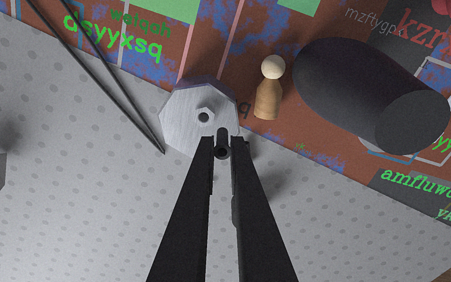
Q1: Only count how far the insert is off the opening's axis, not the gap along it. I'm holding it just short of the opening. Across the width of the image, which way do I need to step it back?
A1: To the left.
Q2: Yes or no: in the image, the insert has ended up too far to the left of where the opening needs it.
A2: No
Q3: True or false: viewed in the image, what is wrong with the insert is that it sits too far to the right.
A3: True
